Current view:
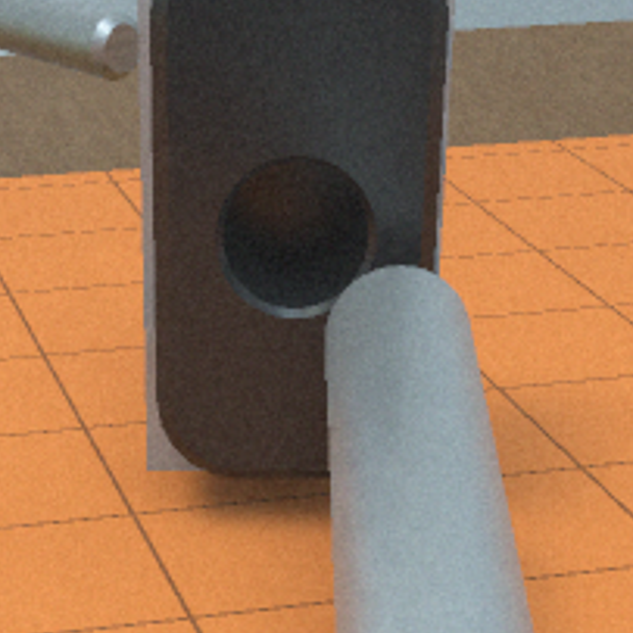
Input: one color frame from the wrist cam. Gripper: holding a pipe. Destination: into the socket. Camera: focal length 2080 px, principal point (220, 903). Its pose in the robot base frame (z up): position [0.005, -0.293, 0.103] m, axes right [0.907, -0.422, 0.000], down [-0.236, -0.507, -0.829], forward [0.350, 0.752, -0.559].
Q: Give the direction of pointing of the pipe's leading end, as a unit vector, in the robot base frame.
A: [0.45, 0.89, 0.01]

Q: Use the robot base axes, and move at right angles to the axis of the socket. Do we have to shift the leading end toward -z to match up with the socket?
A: No

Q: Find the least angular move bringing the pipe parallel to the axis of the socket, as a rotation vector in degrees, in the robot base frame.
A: [0, 0, 1]

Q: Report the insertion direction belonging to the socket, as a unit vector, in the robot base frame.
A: [0.43, 0.90, 0.00]

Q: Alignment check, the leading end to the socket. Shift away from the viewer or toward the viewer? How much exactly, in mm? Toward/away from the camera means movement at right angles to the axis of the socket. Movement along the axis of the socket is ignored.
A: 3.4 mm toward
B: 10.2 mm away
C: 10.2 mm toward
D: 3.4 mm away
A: C

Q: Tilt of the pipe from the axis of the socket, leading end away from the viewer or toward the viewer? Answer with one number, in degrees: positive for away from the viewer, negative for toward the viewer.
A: 0
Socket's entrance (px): (295, 238)
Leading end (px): (397, 338)
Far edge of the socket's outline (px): (305, 310)
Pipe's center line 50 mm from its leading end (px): (420, 525)
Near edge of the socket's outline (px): (286, 164)
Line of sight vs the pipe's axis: 19 deg
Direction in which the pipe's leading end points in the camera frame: [0.03, -0.56, 0.83]
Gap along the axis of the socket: 7.9 mm
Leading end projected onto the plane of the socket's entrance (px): (393, 314)
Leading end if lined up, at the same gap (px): (297, 260)
